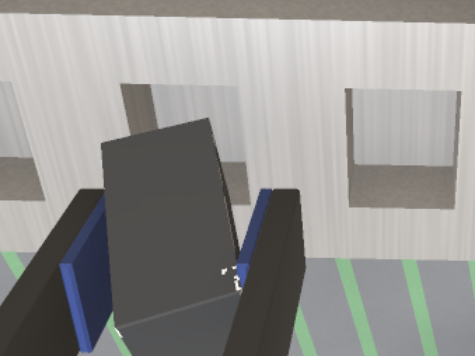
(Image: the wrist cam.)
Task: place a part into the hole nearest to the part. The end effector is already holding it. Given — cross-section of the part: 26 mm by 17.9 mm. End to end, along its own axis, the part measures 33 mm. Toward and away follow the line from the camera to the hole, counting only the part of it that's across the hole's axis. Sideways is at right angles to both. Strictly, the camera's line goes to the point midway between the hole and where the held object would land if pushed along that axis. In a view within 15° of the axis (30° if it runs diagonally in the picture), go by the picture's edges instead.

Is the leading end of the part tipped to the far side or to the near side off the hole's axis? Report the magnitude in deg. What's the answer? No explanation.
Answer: Near side, 8 degrees
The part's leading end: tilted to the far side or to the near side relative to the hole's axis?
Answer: Near side
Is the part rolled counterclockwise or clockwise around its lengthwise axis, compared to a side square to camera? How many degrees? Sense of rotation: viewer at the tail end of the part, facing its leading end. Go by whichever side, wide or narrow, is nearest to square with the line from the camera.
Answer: Counterclockwise, 6 degrees
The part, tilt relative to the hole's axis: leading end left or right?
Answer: Left
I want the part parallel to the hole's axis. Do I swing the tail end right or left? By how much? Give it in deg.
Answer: Left, 25 degrees
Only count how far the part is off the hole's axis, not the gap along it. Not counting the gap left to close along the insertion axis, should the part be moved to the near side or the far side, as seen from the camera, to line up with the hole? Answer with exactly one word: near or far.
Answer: far
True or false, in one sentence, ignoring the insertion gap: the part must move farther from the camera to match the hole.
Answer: True, it must move farther from the camera.
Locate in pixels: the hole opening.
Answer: (188, 147)
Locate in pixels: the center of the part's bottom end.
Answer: (170, 169)
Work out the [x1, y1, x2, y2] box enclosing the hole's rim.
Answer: [119, 83, 250, 205]
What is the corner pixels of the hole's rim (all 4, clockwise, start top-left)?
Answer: (119, 83), (237, 86), (250, 205), (144, 203)
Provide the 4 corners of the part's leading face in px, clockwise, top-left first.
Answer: (100, 141), (208, 116), (228, 193), (135, 217)
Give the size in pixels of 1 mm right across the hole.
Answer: 5.1
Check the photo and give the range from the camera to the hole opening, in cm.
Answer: 16.5 cm
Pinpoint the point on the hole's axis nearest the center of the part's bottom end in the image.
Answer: (169, 192)
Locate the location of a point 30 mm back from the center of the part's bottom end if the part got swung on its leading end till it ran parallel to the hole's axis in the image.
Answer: (111, 302)
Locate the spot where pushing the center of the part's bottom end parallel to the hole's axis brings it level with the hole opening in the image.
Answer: (189, 125)
